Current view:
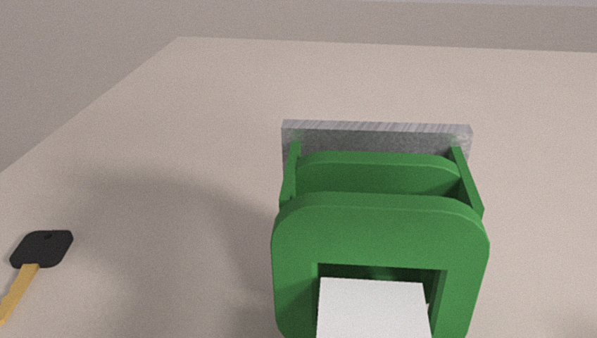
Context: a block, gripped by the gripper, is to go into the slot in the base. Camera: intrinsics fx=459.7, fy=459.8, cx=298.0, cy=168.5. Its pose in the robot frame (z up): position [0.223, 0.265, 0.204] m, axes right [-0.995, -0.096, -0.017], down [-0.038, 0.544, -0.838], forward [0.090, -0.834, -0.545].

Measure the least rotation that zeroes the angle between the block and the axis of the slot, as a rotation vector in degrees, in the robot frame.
[0, 0, 0]
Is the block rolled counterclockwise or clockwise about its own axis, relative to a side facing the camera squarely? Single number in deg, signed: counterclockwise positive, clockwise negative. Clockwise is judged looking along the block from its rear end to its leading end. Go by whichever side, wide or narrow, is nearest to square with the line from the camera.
-5
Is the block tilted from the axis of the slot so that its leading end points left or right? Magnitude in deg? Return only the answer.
0 degrees
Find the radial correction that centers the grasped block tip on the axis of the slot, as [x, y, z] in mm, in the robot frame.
[-1.9, 0.0, 0.0]
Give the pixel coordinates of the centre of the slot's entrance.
(375,300)
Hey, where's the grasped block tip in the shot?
(368,300)
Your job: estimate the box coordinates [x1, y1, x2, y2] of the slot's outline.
[316, 266, 442, 332]
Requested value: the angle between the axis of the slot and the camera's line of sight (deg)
49 degrees
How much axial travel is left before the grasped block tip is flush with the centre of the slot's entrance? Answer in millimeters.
0.2 mm
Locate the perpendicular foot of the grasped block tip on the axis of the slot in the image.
(375,301)
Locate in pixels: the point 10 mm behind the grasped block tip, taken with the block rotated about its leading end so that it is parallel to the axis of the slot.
(369,329)
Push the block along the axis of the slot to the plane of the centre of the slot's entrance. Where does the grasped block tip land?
(368,300)
